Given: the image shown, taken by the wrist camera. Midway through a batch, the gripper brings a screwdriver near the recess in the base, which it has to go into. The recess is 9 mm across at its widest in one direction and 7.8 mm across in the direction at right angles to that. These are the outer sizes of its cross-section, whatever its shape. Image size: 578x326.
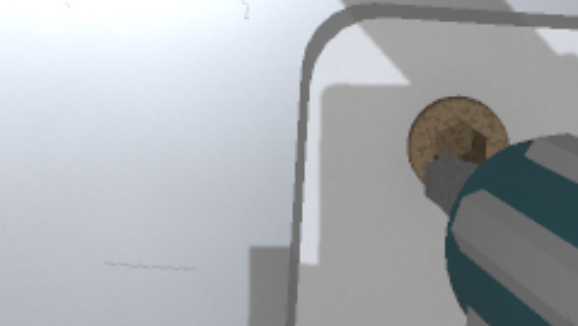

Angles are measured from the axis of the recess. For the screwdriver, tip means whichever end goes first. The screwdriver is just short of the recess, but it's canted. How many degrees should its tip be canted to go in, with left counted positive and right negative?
-2.8°
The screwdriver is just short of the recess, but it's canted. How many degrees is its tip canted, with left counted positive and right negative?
+2.8°
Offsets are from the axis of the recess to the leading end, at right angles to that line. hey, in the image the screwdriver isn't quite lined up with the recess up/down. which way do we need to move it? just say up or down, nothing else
up
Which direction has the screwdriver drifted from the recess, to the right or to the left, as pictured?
It has drifted to the left.
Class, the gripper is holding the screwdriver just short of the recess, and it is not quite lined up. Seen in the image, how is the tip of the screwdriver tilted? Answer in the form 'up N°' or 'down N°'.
down 7.2°
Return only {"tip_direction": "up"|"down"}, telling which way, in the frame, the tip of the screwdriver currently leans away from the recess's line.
{"tip_direction": "down"}
